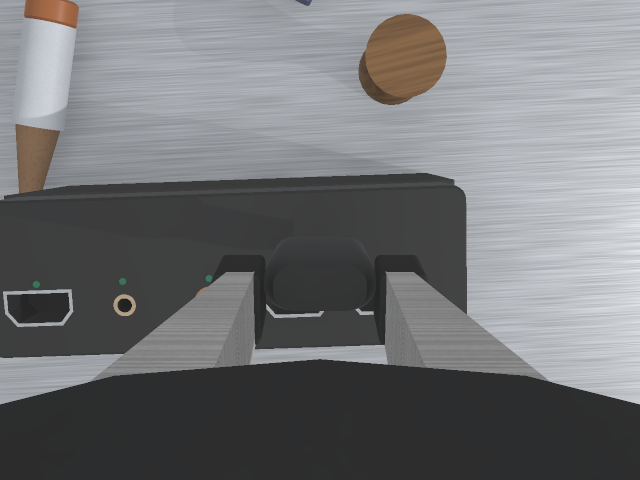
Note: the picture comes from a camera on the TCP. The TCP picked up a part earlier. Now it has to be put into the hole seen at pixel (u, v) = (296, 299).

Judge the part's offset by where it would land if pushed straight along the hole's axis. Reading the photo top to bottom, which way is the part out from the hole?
Toward the top

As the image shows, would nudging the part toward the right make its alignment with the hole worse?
Yes

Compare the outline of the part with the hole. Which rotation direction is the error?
Clockwise

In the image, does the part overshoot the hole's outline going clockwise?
Yes.

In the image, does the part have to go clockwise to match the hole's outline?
No.
